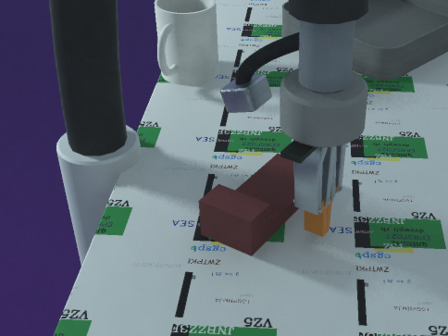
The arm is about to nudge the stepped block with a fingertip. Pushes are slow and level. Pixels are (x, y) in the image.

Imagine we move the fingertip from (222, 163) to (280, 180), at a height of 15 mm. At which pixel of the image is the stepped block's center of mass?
(258, 203)

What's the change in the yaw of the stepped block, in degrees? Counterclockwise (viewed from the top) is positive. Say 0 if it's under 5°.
-27
